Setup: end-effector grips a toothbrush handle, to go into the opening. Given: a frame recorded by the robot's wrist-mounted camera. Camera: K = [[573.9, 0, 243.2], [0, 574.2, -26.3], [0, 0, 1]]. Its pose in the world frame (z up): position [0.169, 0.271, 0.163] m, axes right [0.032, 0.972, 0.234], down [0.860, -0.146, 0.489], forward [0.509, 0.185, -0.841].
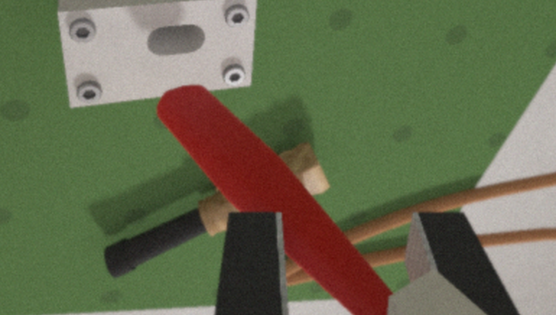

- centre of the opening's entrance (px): (176, 40)
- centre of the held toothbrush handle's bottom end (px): (176, 96)
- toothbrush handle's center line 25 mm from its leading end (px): (222, 144)
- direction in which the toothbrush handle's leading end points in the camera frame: [-0.52, -0.27, 0.81]
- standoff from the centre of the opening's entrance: 9.9 mm
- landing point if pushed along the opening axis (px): (171, 72)
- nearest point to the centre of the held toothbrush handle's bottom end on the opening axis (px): (181, 62)

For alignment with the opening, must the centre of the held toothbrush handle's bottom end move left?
no

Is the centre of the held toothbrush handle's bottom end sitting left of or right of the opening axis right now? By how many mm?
3.2 mm left

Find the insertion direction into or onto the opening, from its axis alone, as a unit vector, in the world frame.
[0.00, 0.00, -1.00]

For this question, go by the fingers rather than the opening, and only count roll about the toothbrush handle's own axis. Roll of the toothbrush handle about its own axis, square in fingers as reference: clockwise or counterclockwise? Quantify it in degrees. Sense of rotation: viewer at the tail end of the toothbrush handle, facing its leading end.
2° counterclockwise

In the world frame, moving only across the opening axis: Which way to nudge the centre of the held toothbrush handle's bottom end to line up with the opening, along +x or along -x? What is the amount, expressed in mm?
10.8 mm -x

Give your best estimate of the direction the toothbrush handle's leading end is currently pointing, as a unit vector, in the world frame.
[0.16, -0.31, -0.94]

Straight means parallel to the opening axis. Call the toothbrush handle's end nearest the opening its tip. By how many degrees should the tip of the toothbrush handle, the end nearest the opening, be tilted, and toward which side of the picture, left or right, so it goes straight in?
19° to the right

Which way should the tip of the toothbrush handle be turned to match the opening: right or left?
Right

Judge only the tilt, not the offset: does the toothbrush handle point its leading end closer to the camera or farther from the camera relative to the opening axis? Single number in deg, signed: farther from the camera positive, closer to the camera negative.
+8

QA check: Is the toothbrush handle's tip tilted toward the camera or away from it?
The tip is tilted 8° away from the camera.

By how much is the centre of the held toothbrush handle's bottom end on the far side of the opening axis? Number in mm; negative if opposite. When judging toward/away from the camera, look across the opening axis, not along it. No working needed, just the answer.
+10.6

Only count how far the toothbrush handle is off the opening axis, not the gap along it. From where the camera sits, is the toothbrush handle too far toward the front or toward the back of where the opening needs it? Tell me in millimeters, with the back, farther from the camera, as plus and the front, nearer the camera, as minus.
+10.6 mm
